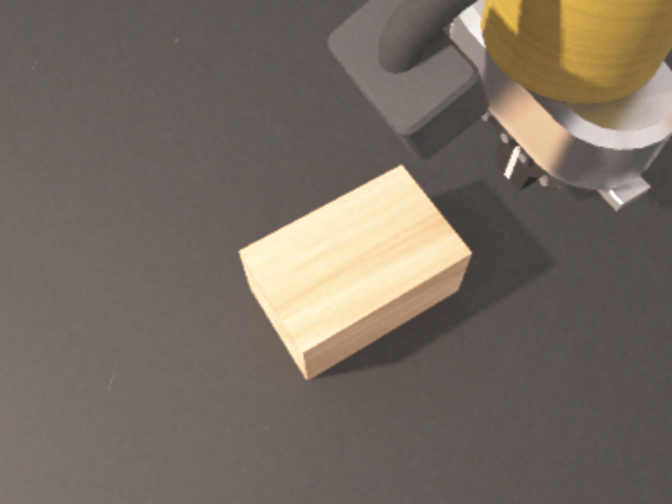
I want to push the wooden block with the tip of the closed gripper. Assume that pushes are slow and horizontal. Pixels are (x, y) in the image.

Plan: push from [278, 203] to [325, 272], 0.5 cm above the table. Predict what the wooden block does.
It slides, and turns counterclockwise by about 15° (seen from above).
